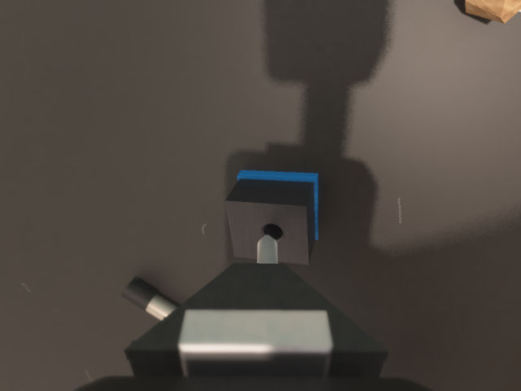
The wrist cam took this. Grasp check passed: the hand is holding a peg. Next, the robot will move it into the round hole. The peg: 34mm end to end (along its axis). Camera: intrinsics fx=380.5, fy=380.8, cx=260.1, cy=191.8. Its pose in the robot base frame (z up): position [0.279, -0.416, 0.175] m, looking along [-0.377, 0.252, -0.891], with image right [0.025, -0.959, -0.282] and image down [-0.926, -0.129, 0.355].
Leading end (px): (267, 237)
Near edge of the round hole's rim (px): (275, 226)
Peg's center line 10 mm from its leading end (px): (267, 257)
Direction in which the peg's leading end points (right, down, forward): [0.00, -0.55, 0.84]
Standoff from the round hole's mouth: 2.5 mm
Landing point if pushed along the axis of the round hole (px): (269, 232)
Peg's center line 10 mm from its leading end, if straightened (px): (259, 255)
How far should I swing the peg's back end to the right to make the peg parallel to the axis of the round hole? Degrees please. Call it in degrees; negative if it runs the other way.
-15
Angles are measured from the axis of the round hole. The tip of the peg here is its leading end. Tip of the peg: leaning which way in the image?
Left
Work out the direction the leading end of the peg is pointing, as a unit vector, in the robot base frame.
[0.19, 0.28, -0.94]
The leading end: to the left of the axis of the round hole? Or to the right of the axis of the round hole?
Left
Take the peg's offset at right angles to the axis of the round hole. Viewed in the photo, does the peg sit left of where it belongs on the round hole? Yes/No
Yes
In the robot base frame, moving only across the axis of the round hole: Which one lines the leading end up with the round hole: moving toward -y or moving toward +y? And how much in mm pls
-y, 1.2 mm
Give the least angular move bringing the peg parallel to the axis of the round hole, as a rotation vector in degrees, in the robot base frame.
[-15, 2, -3]
